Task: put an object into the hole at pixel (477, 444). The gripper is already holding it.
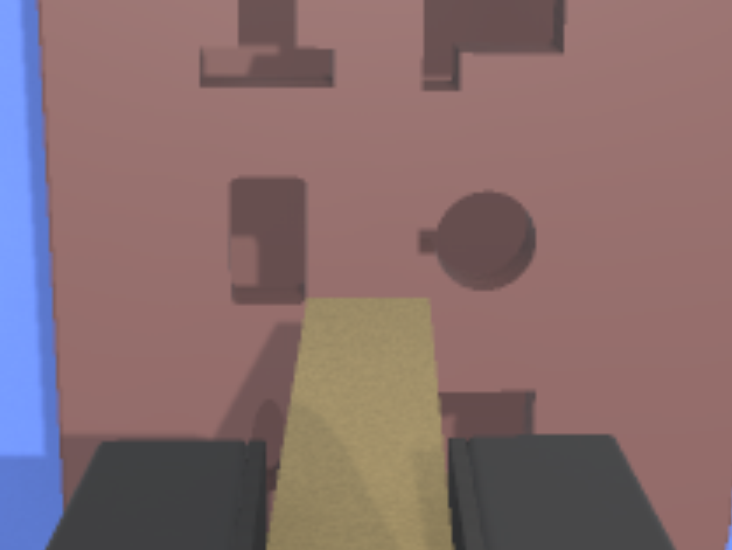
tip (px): (368, 356)
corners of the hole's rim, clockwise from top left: (423, 392), (535, 391), (530, 494), (420, 496)
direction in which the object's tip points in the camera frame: [0.00, -0.33, 0.95]
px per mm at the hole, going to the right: 9.9
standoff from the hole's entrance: 18.1 mm
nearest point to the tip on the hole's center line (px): (501, 515)
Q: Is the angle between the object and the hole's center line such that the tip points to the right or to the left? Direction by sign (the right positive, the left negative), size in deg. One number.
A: 3
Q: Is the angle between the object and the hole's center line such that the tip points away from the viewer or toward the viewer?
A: away
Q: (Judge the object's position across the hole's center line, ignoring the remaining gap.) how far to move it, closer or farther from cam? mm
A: farther, 18.3 mm
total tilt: 5 degrees
